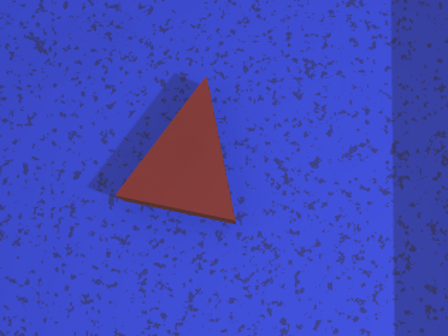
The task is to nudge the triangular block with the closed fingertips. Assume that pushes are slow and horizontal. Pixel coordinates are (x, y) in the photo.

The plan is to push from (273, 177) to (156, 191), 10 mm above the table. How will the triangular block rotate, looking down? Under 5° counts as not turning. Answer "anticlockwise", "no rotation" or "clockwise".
clockwise
